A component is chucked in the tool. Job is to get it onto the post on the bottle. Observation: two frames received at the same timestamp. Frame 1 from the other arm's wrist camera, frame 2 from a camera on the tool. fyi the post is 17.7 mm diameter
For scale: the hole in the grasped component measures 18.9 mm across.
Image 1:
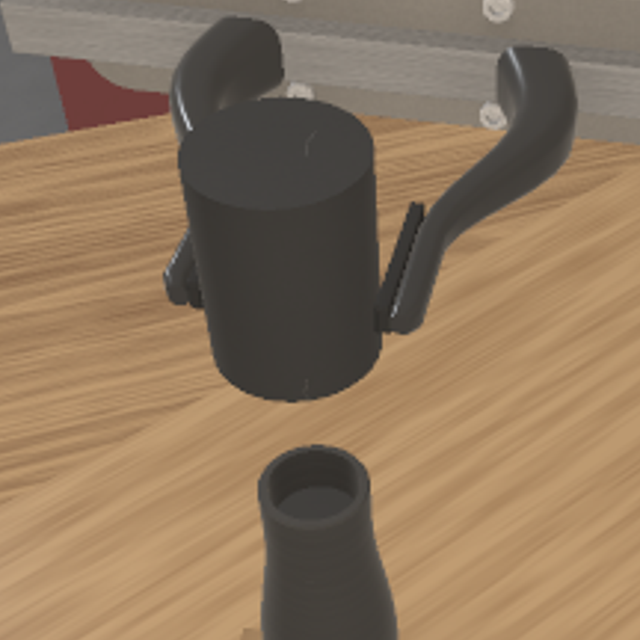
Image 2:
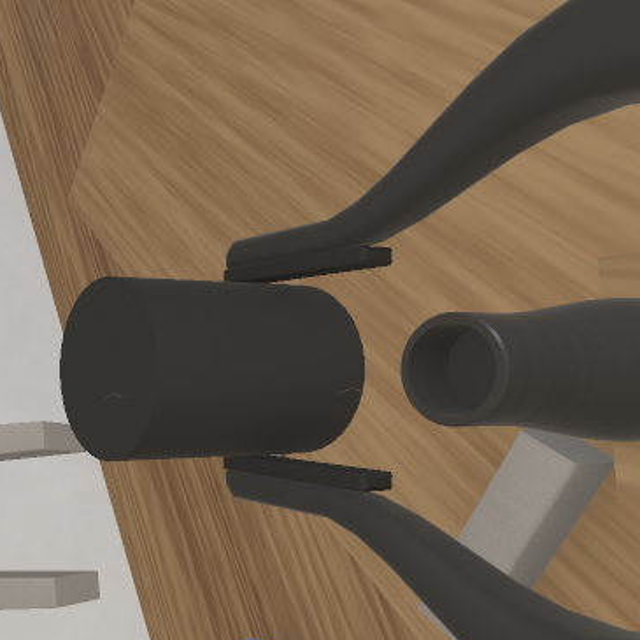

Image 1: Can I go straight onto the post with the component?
Yes. It's lined up and straight, so push it straight on.
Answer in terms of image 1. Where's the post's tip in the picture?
(313, 484)
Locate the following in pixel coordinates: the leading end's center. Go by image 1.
(297, 343)
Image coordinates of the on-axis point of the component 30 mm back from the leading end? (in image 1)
(277, 158)
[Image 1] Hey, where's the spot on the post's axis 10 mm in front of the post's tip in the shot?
(308, 440)
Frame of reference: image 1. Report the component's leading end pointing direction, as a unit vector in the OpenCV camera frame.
[0.00, 0.66, 0.75]
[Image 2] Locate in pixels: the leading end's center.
(296, 369)
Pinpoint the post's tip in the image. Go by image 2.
(449, 369)
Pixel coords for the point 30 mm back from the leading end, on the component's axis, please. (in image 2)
(111, 369)
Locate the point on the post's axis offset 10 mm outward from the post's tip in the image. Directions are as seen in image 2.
(400, 369)
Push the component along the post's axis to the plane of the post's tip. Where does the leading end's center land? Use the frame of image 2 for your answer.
(449, 369)
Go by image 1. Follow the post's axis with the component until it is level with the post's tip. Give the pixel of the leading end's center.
(313, 484)
